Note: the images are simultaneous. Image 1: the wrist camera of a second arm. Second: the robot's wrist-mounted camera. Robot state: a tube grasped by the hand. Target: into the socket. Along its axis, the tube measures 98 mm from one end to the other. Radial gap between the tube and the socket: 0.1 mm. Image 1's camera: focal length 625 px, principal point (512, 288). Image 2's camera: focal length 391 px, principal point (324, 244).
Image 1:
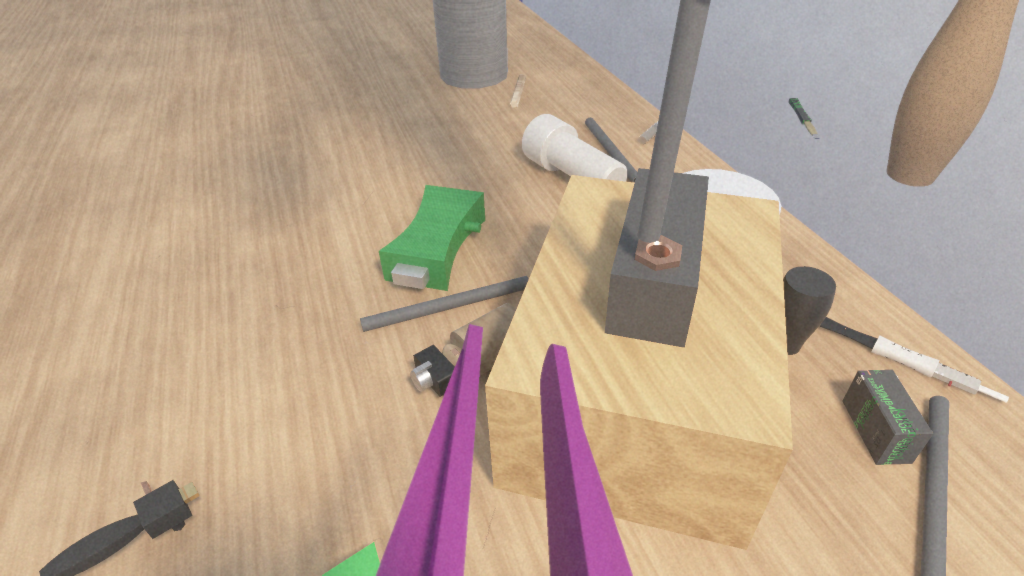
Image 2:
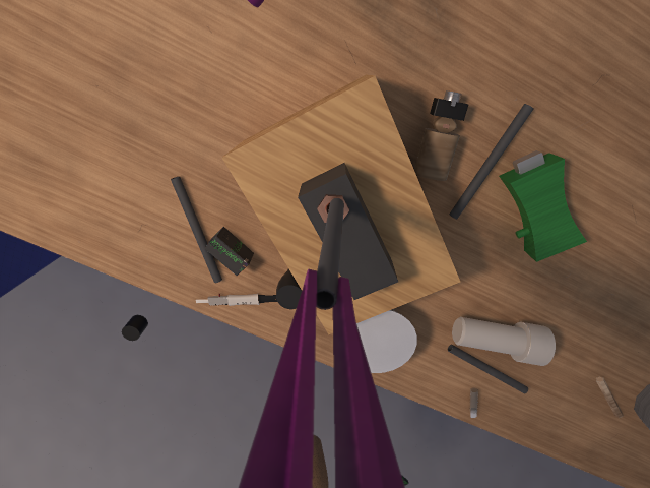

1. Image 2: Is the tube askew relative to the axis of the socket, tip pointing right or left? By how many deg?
Right, 3°
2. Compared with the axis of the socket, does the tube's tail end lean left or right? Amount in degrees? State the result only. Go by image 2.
Left, 3°
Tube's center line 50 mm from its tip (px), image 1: (674, 104)
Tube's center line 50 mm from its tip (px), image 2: (332, 240)
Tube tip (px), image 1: (648, 235)
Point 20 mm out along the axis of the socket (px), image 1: (666, 203)
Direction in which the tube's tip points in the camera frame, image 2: [0.07, -0.40, 0.92]
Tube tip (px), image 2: (337, 204)
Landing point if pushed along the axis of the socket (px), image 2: (336, 200)
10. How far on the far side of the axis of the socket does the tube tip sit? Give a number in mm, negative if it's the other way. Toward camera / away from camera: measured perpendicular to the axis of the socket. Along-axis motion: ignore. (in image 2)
-5.7
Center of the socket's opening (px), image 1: (659, 249)
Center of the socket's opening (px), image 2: (333, 209)
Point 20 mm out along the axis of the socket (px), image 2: (333, 222)
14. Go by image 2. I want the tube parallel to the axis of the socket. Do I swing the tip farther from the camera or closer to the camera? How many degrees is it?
Closer, 1°
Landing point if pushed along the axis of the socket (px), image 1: (645, 254)
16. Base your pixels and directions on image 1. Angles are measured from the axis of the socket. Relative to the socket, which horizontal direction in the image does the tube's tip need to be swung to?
Right
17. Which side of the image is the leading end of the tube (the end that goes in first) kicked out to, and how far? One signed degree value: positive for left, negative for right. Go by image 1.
2°
